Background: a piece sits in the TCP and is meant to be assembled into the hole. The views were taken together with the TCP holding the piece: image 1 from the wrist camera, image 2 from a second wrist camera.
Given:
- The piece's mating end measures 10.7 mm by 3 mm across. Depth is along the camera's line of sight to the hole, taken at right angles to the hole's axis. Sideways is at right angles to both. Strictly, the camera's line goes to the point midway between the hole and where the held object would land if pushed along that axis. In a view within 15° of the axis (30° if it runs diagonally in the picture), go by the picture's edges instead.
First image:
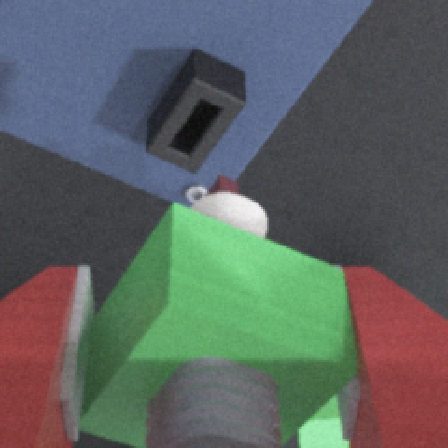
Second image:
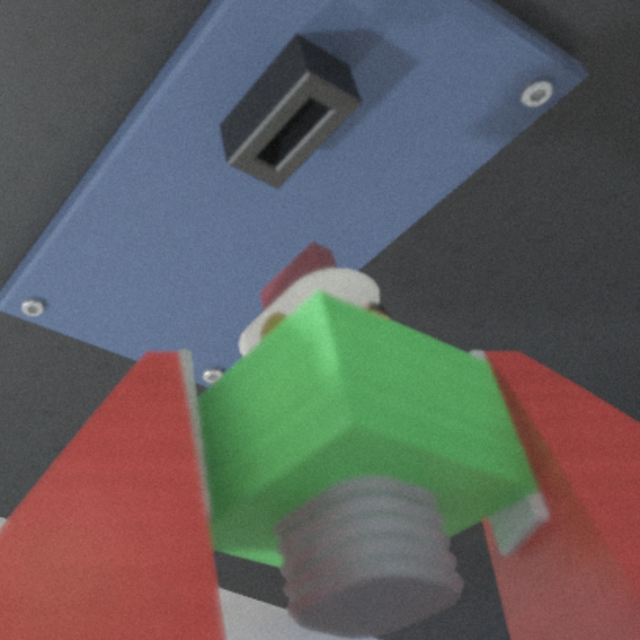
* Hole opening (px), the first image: (194, 129)
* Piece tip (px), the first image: (211, 201)
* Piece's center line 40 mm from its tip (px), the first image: (211, 428)
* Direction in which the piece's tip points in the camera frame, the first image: [0.00, -0.66, 0.75]
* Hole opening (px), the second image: (292, 135)
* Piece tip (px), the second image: (294, 270)
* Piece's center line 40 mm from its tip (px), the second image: (361, 552)
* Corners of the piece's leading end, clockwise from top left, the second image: (261, 290), (312, 241), (329, 249), (277, 297)
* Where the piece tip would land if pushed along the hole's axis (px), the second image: (267, 158)
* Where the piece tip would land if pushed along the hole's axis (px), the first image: (211, 110)

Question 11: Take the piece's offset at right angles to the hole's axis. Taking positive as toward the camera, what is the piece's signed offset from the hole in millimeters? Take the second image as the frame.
-2.7 mm

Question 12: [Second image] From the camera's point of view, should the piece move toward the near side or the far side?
Toward the near side.

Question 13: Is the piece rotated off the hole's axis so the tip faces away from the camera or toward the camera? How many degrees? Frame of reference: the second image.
0°

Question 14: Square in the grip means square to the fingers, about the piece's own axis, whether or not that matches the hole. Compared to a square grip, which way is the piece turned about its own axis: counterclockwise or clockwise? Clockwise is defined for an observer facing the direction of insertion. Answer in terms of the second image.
Clockwise

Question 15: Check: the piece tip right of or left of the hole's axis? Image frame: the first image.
Right

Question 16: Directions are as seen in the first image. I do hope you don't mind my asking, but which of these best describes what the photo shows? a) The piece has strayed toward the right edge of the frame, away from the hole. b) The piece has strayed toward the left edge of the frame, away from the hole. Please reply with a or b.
a
